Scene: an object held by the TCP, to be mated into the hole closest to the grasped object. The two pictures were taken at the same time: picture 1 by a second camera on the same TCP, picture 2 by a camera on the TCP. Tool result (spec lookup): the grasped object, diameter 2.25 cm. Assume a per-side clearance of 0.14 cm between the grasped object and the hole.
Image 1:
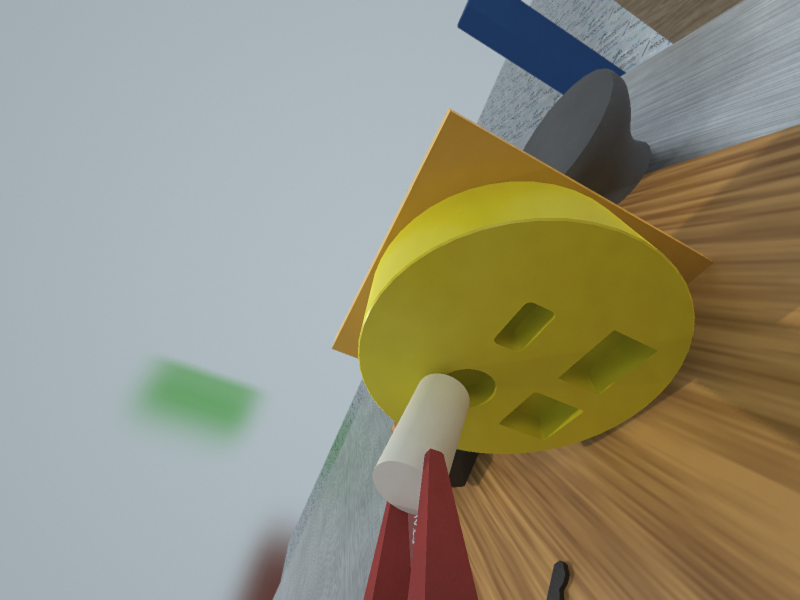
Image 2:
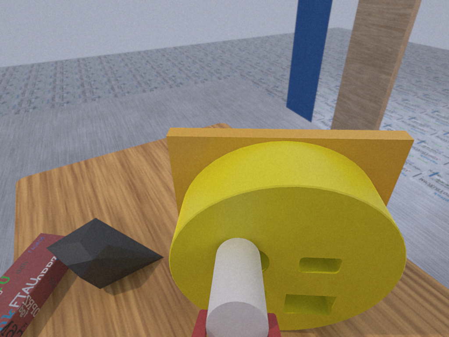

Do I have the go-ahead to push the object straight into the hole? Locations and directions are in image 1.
No. Tilt the object's rear end 16 deg right and 12 deg away from the camera, pivoting on its leading end. Shift the object 10 mm right and 2 mm away from the camera. Then slide it straight in.
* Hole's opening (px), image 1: (466, 389)
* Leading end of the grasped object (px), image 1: (442, 395)
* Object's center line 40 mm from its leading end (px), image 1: (410, 476)
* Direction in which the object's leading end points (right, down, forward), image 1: [0.37, -0.40, 0.84]
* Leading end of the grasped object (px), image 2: (238, 257)
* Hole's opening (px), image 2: (246, 262)
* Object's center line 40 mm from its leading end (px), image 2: (237, 318)
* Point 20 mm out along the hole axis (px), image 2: (246, 297)
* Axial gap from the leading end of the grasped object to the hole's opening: 4 mm
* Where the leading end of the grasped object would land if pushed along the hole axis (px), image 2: (238, 251)
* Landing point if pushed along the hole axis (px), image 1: (442, 388)
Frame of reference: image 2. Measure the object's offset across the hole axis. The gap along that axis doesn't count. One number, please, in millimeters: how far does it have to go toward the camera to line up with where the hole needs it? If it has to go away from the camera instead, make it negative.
-9 mm
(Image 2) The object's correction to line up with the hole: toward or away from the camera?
Away
